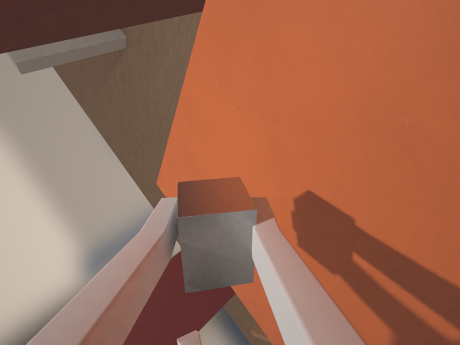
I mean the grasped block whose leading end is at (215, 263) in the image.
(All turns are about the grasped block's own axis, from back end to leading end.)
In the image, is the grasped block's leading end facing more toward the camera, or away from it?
away
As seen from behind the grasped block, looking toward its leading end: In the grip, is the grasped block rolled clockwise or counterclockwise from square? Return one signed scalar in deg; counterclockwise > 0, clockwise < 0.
11
